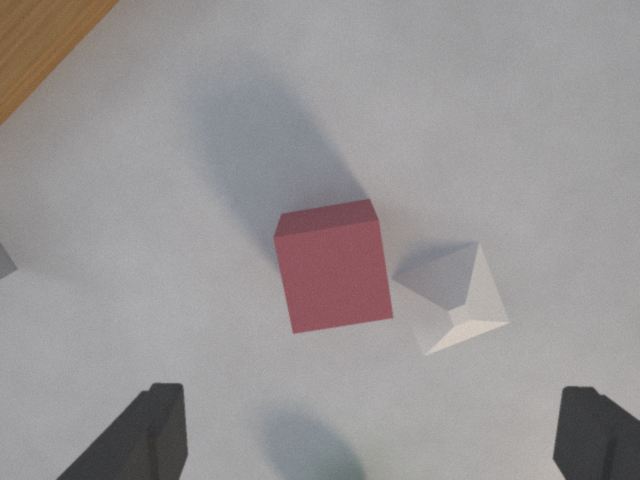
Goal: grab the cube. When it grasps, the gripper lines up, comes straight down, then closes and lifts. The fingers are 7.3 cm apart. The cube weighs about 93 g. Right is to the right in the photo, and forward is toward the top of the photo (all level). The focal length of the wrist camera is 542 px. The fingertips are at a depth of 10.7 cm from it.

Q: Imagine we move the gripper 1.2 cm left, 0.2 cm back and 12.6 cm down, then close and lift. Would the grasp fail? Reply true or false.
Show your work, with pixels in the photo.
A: Open fingertips: (231, 247) and (404, 248)
Their height above the table: 5.8 cm
Way in: clear.
Between the pads: nothing. They close 1.1 cm short of it.
Answer: true

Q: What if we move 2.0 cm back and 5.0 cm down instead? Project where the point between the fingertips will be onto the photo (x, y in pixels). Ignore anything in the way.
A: (355, 380)
